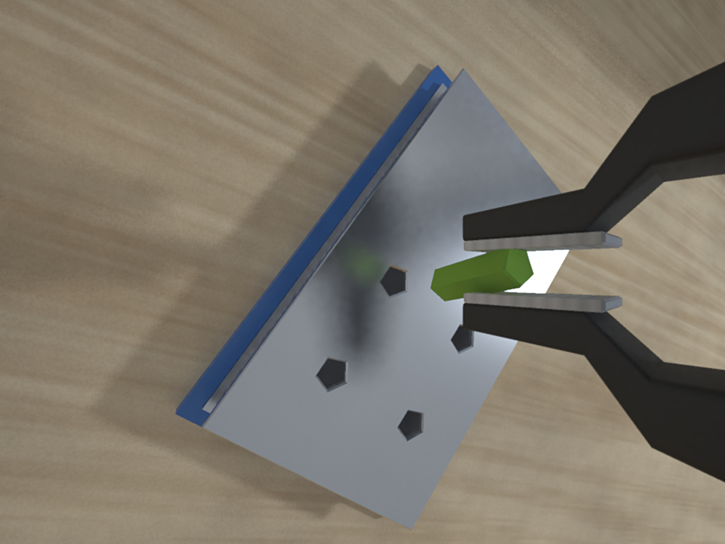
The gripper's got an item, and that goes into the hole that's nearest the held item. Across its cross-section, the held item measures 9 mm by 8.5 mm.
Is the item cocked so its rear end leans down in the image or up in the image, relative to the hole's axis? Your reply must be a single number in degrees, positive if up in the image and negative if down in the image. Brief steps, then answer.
Tip at (442, 284)
20 mm back along its center line: (497, 270)
If it were straight, that would be at (498, 292)
The difference has a component of 21.3 px up in the image
At about 4.55 px/mm, that's 21.3 / 4.55 = 4.7 mm
Its rear end leans asin(4.7 / 20) = 14° that way, so its tip points down in the image
=> 14
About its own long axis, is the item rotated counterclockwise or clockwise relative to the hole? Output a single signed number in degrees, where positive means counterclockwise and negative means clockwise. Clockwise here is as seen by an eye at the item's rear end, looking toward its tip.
13
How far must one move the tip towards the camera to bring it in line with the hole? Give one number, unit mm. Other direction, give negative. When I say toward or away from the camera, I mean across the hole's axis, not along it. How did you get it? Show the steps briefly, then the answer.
Tip at (442, 284), hole at (395, 281)
Gap along the axis ≈ 18.8 mm
Pushed straight in, it lands at (407, 279)
Its miss has a component of 11.4 px away from the camera
Scale that way ≈ 2.73 px/mm
Offset = 11.4 / 2.73 = 4.2 mm
=> 4.2
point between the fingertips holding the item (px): (478, 272)
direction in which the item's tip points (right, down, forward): [-0.40, 0.18, 0.90]
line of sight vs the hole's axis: 29°
